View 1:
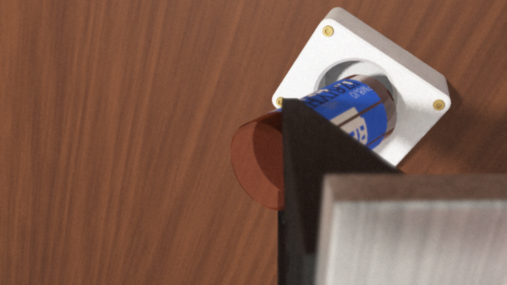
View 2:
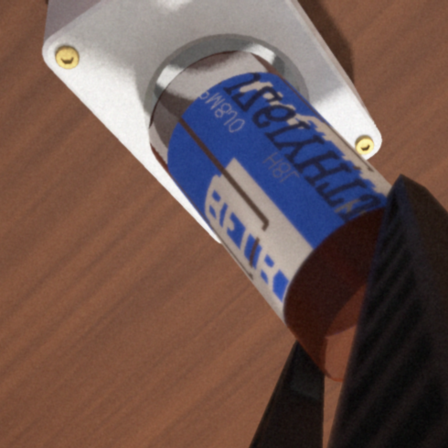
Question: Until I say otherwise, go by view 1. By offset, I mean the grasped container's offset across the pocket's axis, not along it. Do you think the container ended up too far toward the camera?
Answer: No

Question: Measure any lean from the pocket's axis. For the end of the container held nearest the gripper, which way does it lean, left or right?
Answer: left

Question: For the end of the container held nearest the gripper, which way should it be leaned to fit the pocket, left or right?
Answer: right

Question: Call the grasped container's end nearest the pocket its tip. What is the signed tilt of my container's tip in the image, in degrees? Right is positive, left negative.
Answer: 24°

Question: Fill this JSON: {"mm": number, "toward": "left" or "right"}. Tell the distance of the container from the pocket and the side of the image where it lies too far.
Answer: {"mm": 6.3, "toward": "right"}

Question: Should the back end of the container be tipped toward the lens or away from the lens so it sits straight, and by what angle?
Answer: Toward the lens, 4°
